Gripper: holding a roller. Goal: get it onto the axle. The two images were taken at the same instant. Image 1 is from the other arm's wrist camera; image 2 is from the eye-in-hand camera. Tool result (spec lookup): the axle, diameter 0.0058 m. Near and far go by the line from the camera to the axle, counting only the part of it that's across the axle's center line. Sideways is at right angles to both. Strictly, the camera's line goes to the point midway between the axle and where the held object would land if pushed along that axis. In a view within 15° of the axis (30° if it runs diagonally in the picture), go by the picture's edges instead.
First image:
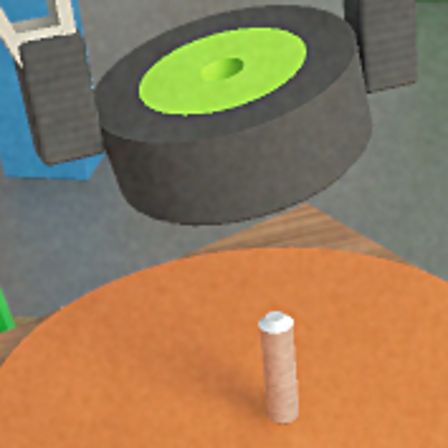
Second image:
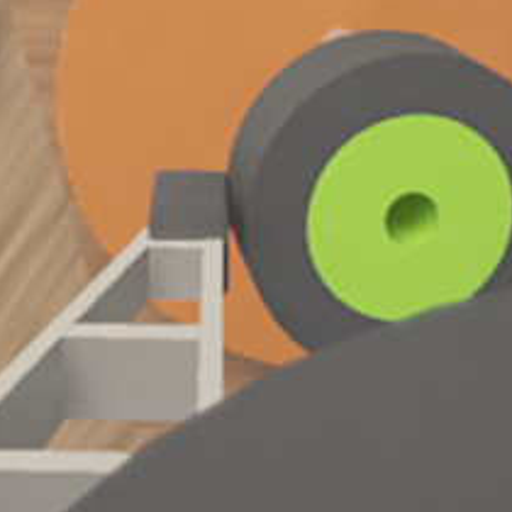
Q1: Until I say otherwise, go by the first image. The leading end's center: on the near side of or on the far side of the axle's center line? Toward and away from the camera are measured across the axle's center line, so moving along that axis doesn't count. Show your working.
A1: The first image: leading end at (245, 153), axle at (275, 316)
The second image: leading end at (374, 178), axle at (353, 71)
Let g be the gap along the axis, d the offset away from the first image's camera, and s the offset to the right in the first image
s ≈ -2.5 mm
In the first image it looks 26.1 mm out along the axis: 0.84 g + 0.54 d = 26.1
In the second image it looks -4.3 mm across the axis (right is positive): -0.74 d - 0.68 s = -4.3
Solving: g = 25.9 mm, d = 8.1 mm
Answer: Far side

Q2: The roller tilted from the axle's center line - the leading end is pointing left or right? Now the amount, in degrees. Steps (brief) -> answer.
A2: Leading end at (245, 153)
10 mm back along its center line: (229, 95)
If it were straight, that would be at (239, 93)
The difference has a component of 10.7 px left
At about 6.44 px/mm, that's 10.7 / 6.44 = 1.7 mm
Its rear end leans asin(1.7 / 10) = 10° that way, so its leading end points right
Answer: 10° right

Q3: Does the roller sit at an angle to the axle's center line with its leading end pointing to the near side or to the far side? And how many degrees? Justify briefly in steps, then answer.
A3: If it were straight, the roller would be seen about 65° from end-on
It's seen about 63° from end-on
Its rear end leans 65 - 63 = 2° to the near side, so its leading end points to the far side
Answer: 2° to the far side
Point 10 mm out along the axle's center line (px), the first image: (270, 265)
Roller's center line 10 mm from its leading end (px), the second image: (399, 205)
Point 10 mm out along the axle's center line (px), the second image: (362, 87)
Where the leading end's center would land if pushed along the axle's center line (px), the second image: (350, 123)
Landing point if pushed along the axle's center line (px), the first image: (258, 292)

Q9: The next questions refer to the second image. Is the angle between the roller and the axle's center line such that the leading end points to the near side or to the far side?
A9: Near side

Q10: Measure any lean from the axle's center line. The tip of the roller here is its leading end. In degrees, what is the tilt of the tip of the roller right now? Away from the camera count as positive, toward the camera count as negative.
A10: -5°

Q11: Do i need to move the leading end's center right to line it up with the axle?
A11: Yes

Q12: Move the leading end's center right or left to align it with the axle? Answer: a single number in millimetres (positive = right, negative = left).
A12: 4.0
